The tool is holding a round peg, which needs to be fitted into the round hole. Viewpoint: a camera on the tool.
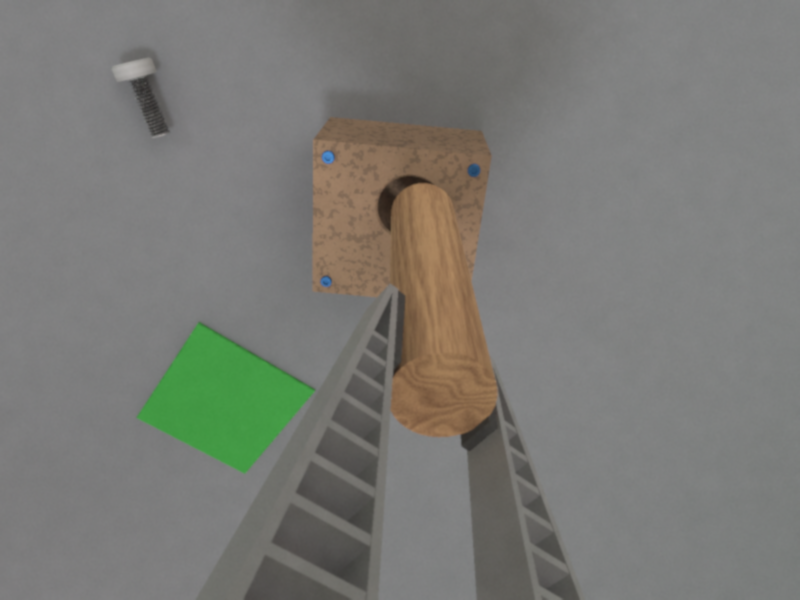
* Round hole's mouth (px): (409,208)
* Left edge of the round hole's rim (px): (377,207)
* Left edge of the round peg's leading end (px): (391,212)
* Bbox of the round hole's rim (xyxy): [377, 176, 442, 238]
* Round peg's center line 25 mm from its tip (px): (425,242)
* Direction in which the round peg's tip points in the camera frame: [-0.01, -0.51, 0.86]
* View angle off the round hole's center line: 20 degrees
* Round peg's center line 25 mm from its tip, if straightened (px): (422,240)
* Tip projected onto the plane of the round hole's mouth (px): (422,211)
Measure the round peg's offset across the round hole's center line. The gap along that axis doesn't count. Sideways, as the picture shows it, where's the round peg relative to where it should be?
Too far right
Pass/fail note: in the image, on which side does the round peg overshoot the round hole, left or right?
Right
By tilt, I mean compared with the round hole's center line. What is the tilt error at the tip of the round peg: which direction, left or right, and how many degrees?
Left, 3°
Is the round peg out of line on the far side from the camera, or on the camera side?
On the far side from the camera, 1 mm.
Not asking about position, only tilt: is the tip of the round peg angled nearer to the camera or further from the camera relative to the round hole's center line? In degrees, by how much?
Nearer, 1 degree
